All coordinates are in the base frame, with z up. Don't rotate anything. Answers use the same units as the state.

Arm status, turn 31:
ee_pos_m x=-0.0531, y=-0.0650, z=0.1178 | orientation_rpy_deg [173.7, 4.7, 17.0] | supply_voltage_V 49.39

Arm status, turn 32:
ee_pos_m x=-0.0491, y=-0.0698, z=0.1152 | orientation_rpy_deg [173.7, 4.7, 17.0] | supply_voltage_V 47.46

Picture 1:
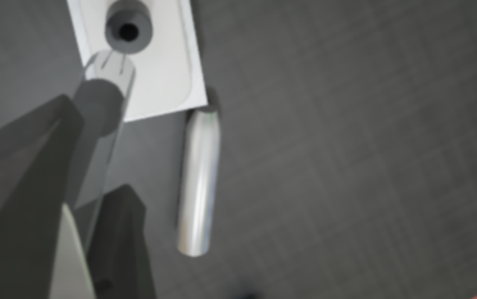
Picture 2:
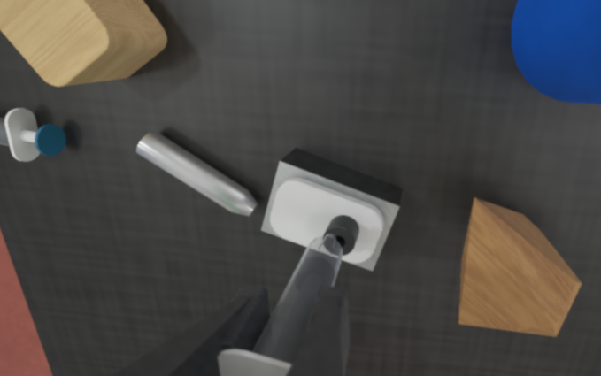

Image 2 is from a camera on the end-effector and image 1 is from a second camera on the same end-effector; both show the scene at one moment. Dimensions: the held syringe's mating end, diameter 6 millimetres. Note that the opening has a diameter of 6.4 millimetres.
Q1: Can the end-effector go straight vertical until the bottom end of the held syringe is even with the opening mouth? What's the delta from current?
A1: x=0.0000, y=0.0000, z=-0.0069
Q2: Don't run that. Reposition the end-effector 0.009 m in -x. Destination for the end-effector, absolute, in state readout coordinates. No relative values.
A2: x=-0.0581, y=-0.0698, z=0.1152
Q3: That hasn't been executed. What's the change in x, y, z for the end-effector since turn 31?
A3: x=0.0040, y=-0.0048, z=-0.0026
